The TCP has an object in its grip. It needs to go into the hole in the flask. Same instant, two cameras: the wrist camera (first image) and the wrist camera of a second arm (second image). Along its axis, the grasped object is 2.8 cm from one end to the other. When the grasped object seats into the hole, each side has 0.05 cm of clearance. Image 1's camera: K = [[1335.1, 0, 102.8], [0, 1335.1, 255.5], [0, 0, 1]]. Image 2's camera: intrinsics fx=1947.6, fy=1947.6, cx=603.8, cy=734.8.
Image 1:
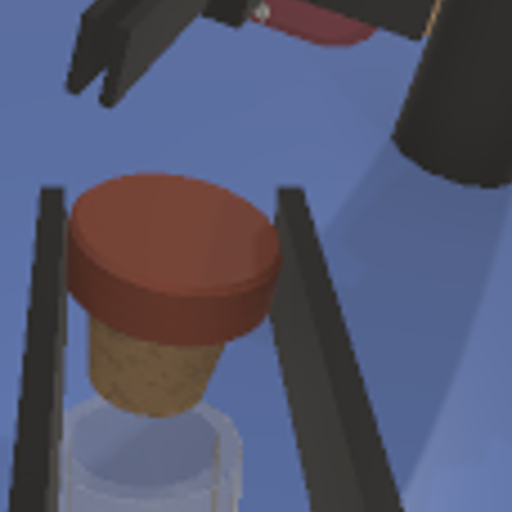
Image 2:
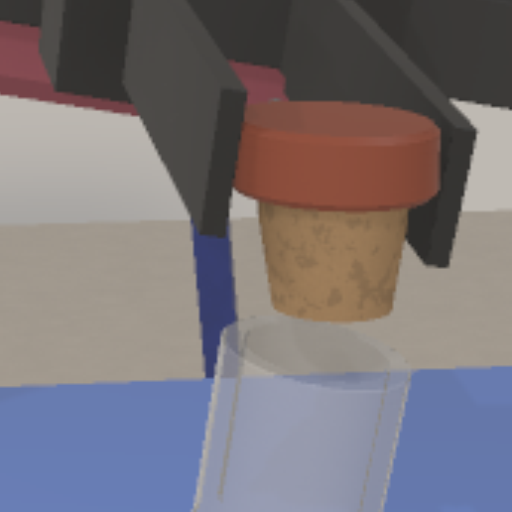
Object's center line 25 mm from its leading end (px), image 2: [334, 136]
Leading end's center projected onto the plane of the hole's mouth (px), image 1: [145, 426]
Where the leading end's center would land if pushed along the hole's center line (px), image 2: [322, 361]
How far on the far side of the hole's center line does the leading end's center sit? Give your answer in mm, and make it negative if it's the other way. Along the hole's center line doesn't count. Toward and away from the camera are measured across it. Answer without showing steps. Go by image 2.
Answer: -4
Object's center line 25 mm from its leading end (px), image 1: [175, 241]
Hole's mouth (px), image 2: [317, 351]
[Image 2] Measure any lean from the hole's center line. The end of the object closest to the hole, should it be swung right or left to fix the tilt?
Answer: It should be swung left.
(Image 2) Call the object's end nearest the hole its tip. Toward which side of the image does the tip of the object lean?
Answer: Right
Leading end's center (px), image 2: [332, 306]
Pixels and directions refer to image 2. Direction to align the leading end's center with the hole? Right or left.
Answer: Left
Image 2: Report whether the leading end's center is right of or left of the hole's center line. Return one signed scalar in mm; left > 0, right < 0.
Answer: -1
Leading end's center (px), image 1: [146, 377]
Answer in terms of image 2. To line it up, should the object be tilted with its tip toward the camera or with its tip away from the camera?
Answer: Tilt it 3° with its tip away from the camera.
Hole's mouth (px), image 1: [144, 441]
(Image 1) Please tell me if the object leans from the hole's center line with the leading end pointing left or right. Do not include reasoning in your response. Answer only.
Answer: Left
